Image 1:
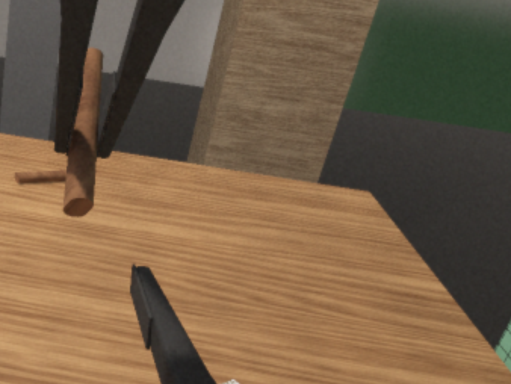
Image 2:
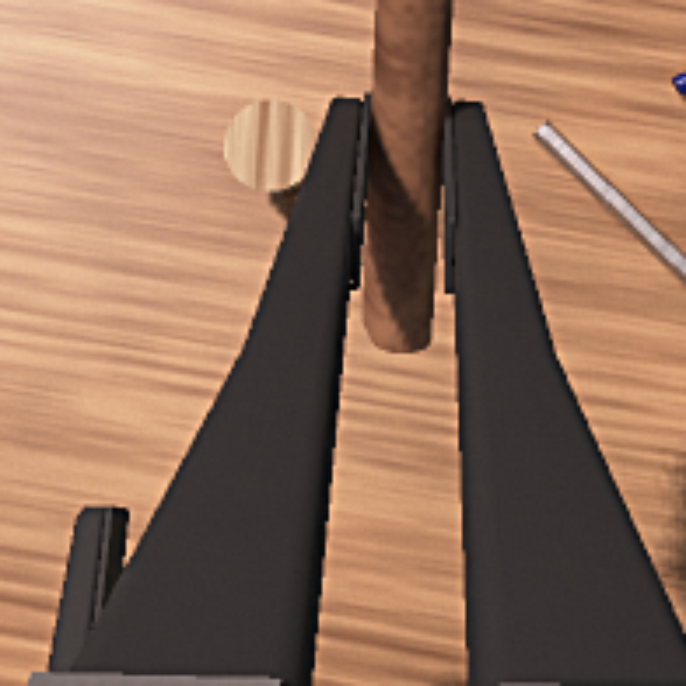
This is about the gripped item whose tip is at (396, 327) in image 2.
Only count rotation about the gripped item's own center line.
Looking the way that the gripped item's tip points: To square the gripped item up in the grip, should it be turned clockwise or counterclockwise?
Clockwise

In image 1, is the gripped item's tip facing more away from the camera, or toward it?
Toward

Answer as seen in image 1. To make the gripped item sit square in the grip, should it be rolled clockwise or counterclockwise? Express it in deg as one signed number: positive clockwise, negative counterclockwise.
-16

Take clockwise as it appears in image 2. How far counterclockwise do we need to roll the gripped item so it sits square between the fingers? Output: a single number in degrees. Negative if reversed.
-16
